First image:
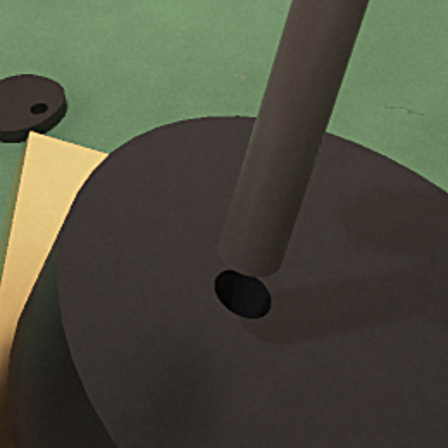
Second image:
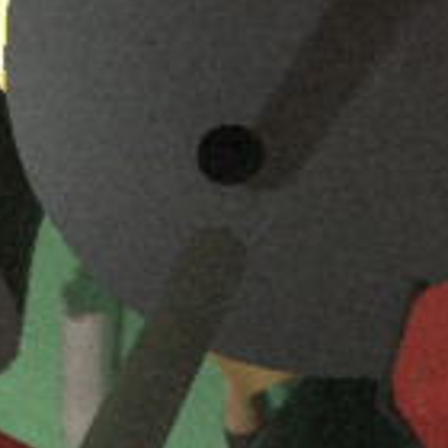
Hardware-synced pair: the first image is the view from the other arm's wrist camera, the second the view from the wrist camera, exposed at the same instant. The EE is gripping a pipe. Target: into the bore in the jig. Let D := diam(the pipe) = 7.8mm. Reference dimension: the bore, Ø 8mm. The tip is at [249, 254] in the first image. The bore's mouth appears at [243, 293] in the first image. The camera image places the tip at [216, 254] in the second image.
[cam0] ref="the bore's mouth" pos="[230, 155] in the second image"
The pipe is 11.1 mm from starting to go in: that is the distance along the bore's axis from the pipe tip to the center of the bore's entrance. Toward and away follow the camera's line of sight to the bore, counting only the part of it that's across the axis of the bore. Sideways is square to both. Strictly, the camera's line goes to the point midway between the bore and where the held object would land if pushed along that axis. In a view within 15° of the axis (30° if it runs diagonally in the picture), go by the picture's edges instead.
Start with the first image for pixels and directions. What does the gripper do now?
Tilt the pipe's back end 10.7° right, pivoting on its tip. Move the pipe 1.7 mm right and 6.4 mm to the far side. Then guide it straight in.
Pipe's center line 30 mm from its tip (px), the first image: [319, 34]
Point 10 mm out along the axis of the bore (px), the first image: [275, 239]
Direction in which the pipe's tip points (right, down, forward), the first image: [-0.26, 0.87, 0.42]
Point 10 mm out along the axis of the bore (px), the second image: [223, 199]
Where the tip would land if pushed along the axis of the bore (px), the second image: [222, 204]
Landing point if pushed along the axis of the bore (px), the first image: [213, 316]

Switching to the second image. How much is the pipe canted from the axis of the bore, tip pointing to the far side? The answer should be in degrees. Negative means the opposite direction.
-1.3
